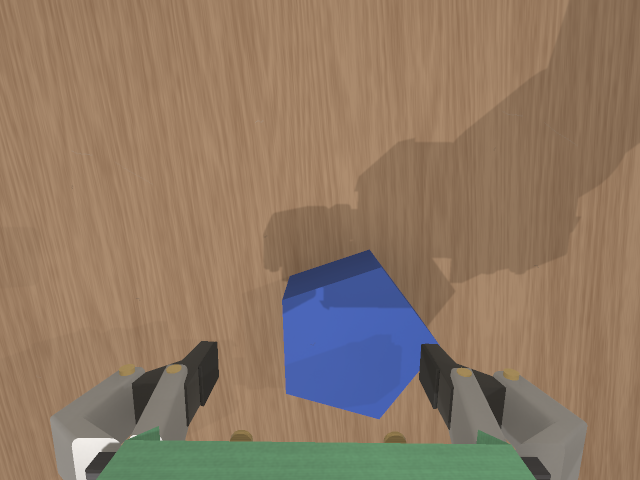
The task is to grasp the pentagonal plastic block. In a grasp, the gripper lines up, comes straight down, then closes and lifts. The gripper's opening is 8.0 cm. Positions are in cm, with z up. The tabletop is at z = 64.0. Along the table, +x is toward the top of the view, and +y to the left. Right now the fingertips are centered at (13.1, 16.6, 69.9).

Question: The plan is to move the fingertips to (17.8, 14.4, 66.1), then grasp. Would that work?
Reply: No

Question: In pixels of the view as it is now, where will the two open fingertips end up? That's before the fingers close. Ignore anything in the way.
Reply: (282, 227) and (448, 229)

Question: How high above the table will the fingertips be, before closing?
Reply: 2.1 cm

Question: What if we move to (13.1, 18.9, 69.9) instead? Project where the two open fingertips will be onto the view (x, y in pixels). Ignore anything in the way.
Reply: (160, 359) and (361, 361)

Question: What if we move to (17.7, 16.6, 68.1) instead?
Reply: (225, 237) and (413, 239)

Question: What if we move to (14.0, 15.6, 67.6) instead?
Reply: (254, 314) and (427, 316)

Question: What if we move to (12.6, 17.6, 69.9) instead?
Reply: (193, 370) and (393, 373)

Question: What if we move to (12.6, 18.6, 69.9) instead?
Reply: (170, 371) and (369, 374)

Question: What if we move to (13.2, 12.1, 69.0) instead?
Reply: (331, 344) and (520, 347)

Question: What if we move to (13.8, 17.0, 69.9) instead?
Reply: (208, 342) and (411, 345)

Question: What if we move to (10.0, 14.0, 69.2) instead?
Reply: (286, 416) and (470, 418)
